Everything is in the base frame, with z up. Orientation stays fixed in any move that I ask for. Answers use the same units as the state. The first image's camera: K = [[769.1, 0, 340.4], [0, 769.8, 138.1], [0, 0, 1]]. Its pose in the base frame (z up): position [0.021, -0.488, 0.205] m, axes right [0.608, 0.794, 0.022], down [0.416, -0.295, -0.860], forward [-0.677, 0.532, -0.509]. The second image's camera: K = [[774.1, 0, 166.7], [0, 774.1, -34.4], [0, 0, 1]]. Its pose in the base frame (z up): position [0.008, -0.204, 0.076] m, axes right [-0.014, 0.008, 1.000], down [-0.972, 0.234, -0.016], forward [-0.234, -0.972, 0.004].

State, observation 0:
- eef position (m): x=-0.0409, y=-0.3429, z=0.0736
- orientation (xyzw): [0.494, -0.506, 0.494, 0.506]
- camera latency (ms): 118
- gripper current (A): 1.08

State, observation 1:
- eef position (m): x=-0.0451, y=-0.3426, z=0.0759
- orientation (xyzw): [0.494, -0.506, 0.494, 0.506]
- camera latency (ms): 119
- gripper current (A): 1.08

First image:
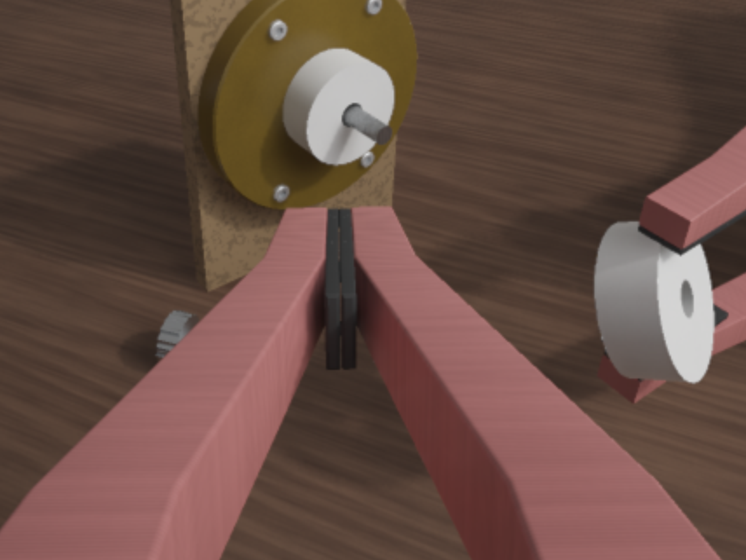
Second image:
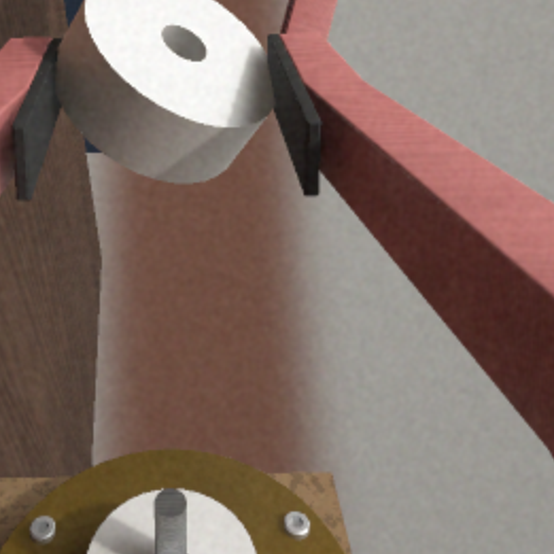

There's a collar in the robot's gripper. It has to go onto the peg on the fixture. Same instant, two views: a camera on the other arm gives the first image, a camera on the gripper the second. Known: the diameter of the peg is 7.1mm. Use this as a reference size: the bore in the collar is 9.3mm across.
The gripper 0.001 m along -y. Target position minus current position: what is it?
x=0.0000, y=-0.0010, z=0.0000

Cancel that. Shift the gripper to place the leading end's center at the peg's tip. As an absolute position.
x=-0.1396, y=-0.3435, z=0.0790
